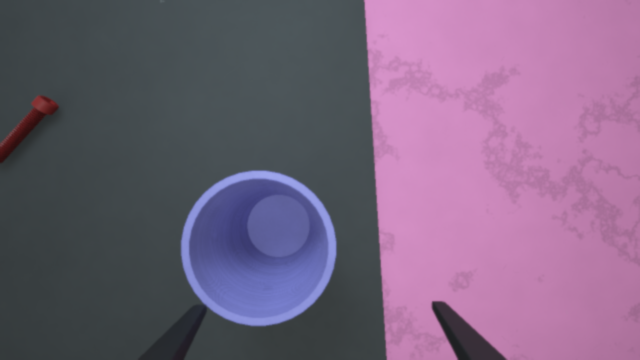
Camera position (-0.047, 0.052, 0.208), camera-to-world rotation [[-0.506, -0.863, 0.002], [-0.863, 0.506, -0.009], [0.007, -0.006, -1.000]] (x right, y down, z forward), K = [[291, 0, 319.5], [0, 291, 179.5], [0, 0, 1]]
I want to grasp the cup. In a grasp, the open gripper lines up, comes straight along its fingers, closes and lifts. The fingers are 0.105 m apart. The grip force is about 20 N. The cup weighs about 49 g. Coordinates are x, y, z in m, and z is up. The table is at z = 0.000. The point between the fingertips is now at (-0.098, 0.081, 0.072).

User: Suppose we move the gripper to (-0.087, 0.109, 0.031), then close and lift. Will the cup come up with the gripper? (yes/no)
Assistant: no

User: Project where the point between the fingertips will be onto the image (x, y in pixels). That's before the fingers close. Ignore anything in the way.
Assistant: (271, 285)

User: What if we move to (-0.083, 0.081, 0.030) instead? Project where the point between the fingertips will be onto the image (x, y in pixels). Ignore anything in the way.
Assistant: (307, 256)

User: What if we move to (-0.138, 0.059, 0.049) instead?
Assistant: (390, 330)

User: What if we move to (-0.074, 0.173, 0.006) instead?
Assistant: (187, 302)

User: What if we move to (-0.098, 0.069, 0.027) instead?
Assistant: (335, 265)
